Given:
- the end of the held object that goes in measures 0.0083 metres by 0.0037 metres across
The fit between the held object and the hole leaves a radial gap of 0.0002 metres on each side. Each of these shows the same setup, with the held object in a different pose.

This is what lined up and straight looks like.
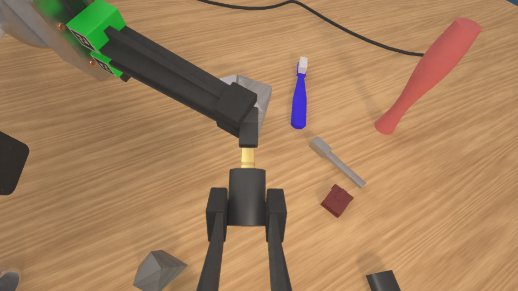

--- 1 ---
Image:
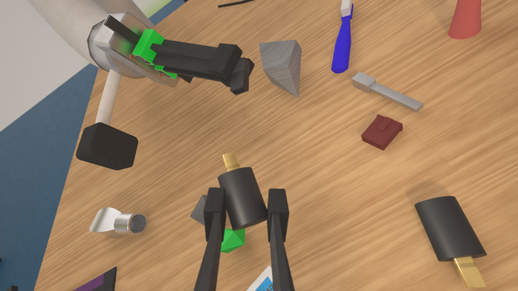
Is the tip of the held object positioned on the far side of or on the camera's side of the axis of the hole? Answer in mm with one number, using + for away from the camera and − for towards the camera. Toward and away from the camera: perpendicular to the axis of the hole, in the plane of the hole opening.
-1.8
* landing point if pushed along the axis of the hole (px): (232, 89)

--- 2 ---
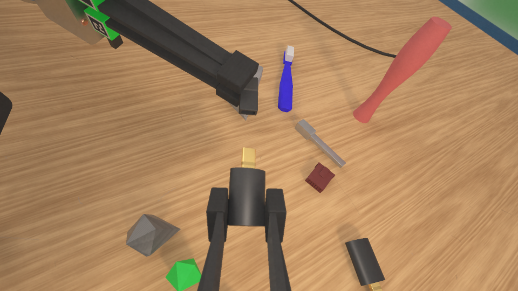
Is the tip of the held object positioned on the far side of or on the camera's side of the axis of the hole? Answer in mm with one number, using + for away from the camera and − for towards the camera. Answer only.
0.8
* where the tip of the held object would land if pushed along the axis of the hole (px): (249, 113)

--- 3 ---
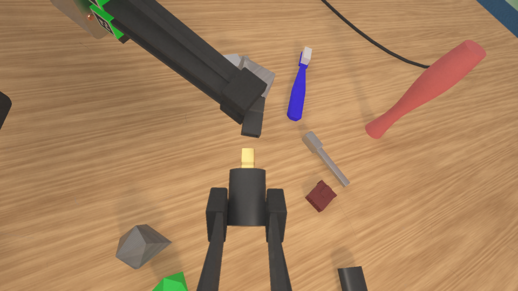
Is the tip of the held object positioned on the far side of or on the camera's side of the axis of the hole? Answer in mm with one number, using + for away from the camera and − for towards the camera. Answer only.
2.9
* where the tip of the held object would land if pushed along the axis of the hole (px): (250, 136)

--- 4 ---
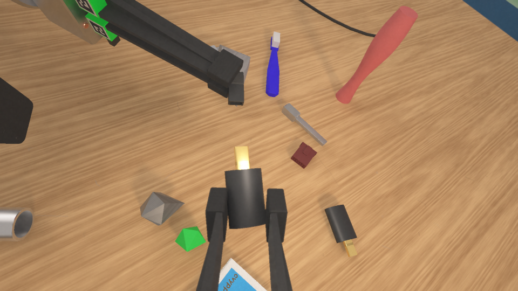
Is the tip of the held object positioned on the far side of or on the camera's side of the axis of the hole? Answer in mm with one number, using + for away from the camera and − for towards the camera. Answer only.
-32.1
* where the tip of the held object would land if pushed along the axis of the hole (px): (240, 80)

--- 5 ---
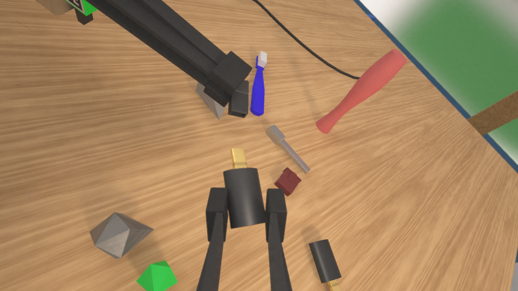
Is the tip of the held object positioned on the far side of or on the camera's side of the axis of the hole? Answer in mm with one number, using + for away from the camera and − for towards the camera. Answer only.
-1.6
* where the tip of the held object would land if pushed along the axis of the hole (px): (238, 113)

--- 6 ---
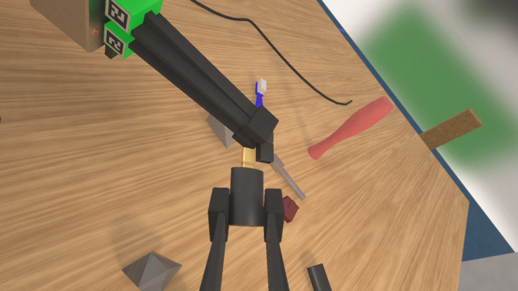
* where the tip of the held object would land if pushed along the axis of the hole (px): (248, 146)

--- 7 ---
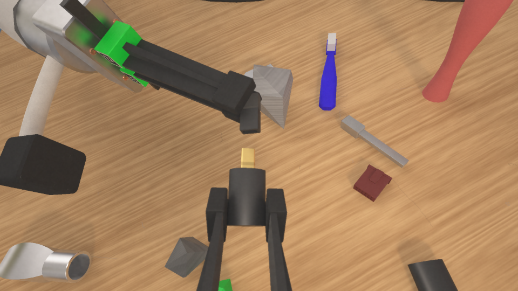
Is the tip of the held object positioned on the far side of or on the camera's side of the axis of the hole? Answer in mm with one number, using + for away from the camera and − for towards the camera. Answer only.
3.3
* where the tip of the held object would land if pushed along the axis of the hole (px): (248, 133)
